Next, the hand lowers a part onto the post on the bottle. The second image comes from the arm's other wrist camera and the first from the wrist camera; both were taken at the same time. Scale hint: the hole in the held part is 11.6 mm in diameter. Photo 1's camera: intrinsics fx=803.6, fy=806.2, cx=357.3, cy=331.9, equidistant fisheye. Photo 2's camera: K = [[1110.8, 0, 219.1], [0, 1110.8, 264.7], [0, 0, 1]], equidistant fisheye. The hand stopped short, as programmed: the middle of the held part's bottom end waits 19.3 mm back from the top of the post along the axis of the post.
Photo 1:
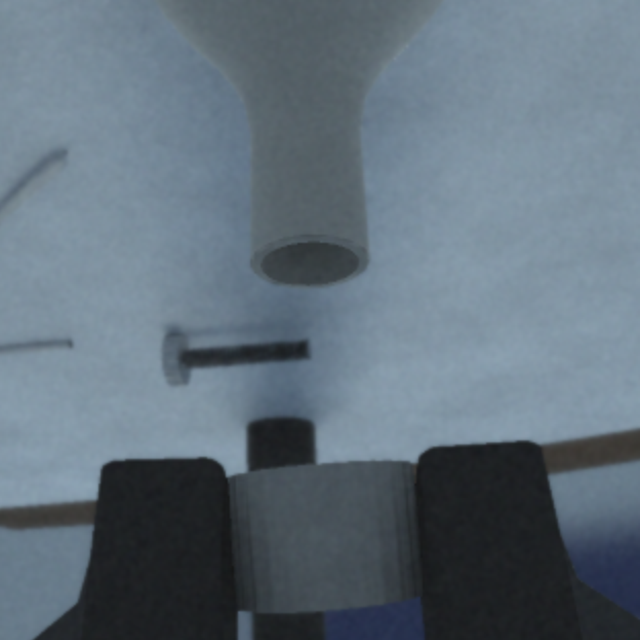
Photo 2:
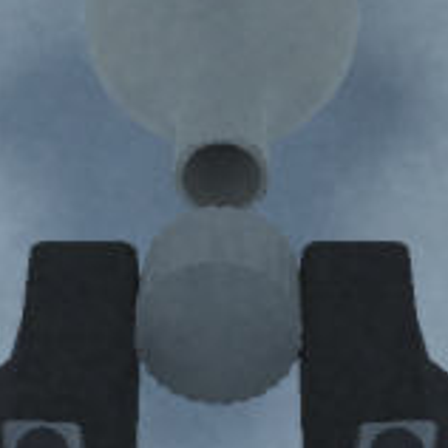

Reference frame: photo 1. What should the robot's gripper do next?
Swing the part's tail end 2° to the left and 6° toward the viewer, pivoting on its leading end. Then slide it straight on.
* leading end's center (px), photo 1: (319, 472)
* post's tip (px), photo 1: (310, 265)
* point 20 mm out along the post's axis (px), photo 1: (319, 479)
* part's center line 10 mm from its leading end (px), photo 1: (330, 589)
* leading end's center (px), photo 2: (221, 276)
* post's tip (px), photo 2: (221, 177)
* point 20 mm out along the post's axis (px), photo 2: (222, 280)
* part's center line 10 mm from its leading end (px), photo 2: (217, 329)
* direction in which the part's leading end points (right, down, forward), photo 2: [0.03, -0.48, 0.87]
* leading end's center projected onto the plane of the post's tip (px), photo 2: (221, 177)
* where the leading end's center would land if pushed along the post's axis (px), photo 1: (311, 265)

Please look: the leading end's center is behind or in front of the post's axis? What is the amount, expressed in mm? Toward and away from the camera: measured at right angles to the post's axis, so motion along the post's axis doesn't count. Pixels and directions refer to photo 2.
in front, 0.1 mm
